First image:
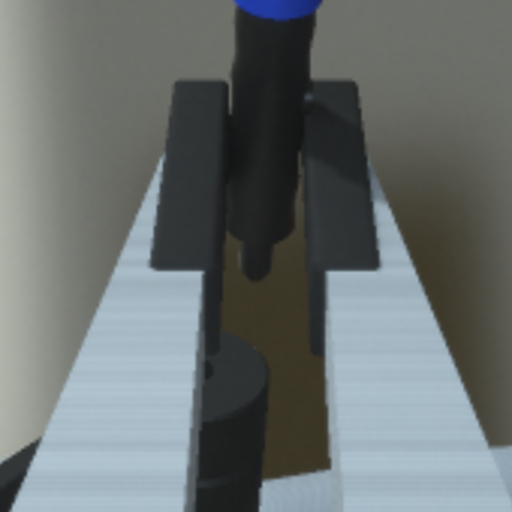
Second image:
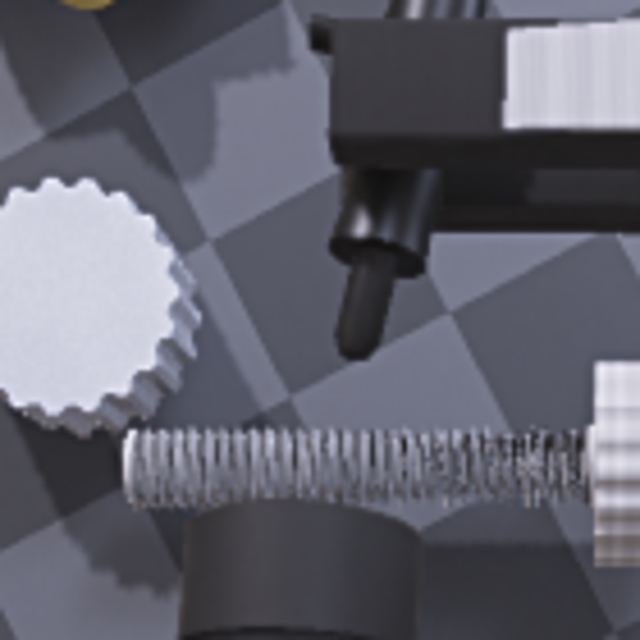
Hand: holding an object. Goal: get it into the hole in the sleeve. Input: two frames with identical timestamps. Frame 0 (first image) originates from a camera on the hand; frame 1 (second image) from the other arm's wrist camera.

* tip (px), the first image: [255, 274]
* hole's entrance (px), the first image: [196, 370]
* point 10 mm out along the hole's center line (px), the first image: [200, 300]
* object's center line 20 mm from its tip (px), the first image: [266, 133]
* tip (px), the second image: [353, 356]
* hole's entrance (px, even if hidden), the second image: [304, 531]
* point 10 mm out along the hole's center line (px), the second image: [313, 398]
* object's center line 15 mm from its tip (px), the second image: [397, 174]
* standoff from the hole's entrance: 15.5 mm
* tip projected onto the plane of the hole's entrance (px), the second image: [340, 554]
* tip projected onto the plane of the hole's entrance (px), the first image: [247, 384]
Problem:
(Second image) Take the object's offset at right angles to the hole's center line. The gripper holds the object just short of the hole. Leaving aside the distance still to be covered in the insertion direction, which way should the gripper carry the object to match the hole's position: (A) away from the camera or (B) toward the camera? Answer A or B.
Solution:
B
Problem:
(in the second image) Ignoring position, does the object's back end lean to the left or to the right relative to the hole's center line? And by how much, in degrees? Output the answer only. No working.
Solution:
right, 9.7 degrees
